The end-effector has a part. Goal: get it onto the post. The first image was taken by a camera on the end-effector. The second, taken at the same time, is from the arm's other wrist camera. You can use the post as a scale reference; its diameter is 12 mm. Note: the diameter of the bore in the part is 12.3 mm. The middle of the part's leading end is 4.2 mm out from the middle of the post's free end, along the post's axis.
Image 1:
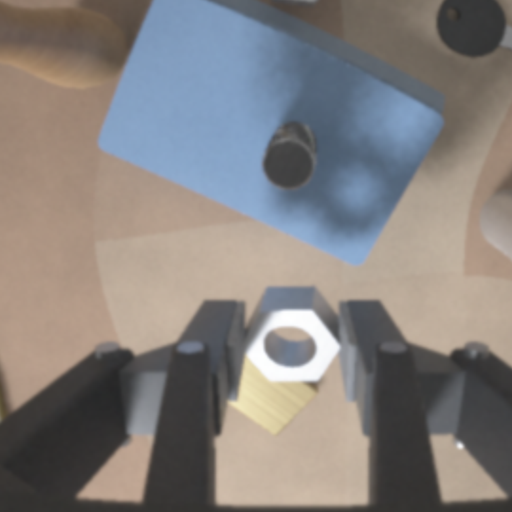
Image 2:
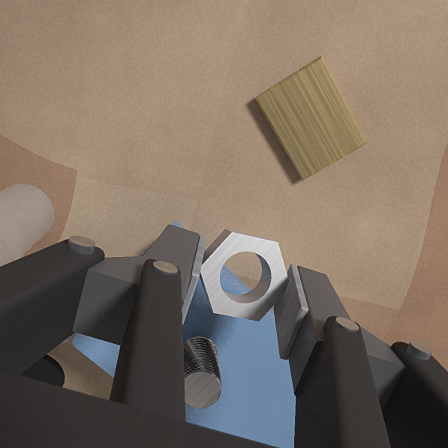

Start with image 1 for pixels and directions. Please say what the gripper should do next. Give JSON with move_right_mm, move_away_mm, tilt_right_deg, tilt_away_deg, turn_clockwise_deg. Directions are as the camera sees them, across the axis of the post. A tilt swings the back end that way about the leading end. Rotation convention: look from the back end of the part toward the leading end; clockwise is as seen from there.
{"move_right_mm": -6.6, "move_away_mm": -35.4, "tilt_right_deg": 2, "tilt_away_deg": -8, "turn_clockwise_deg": 0}
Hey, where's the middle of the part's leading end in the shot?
(294, 320)
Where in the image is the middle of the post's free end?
(288, 164)
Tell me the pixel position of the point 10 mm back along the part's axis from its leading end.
(289, 346)
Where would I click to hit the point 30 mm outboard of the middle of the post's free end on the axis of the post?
(277, 204)
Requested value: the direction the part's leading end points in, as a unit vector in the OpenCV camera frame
[0.11, -0.59, 0.80]
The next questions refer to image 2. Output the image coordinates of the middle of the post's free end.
(200, 390)
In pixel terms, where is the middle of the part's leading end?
(237, 270)
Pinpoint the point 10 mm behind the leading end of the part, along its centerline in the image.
(245, 277)
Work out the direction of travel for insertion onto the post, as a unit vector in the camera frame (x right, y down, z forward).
[-0.09, -0.26, 0.96]
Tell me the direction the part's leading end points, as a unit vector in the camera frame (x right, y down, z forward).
[-0.18, -0.15, 0.97]
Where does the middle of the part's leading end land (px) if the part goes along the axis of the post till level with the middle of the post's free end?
(236, 266)
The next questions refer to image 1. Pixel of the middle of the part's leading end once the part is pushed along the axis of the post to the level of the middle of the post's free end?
(295, 311)
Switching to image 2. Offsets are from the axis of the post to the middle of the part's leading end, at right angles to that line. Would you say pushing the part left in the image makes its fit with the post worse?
No
